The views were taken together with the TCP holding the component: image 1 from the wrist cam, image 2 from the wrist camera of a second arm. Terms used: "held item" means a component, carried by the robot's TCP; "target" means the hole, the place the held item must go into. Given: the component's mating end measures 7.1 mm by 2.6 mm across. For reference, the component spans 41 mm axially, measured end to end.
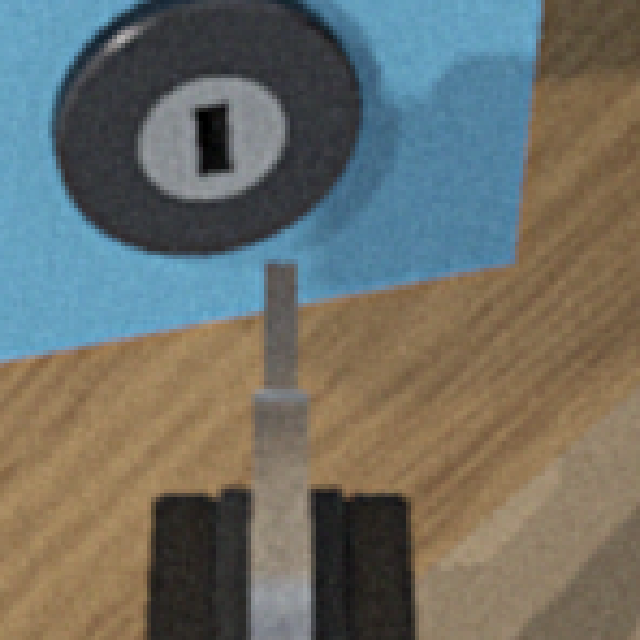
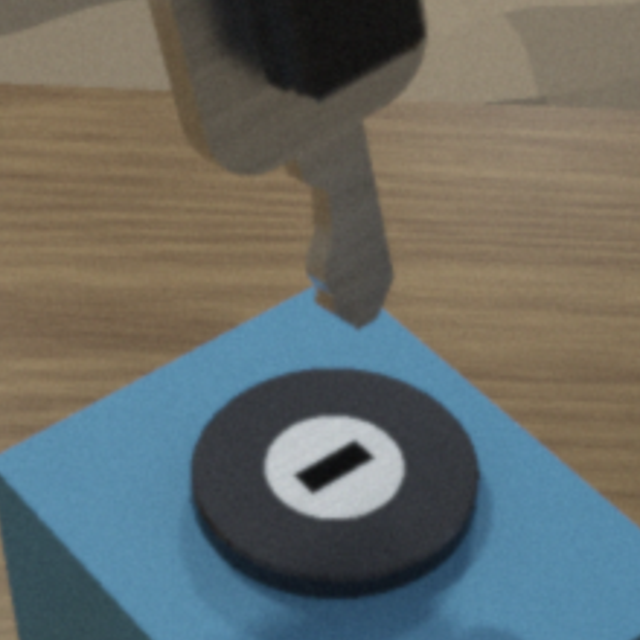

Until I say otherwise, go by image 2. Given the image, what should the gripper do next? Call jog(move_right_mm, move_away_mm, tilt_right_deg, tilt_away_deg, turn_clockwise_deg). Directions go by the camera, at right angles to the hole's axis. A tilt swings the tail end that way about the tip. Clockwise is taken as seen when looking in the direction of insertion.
jog(-1.7, 0.3, 12, -8, -1)

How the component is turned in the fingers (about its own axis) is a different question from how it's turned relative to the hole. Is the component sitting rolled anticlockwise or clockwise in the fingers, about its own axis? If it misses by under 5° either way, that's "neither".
neither
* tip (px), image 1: (281, 270)
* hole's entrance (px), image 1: (213, 139)
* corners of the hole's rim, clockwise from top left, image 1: (192, 107), (228, 100), (232, 171), (197, 177)
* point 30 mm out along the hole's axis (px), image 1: (298, 376)
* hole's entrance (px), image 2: (334, 466)
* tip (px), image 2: (359, 319)
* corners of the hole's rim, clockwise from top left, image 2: (292, 475), (355, 439), (376, 458), (312, 495)
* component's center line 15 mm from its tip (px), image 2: (326, 170)
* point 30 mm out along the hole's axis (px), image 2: (342, 222)
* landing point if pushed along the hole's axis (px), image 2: (352, 469)
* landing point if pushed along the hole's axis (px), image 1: (227, 126)

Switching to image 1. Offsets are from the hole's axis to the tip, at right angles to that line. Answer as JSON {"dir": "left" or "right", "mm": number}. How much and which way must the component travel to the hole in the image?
{"dir": "left", "mm": 1.6}

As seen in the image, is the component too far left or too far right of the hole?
Too far right
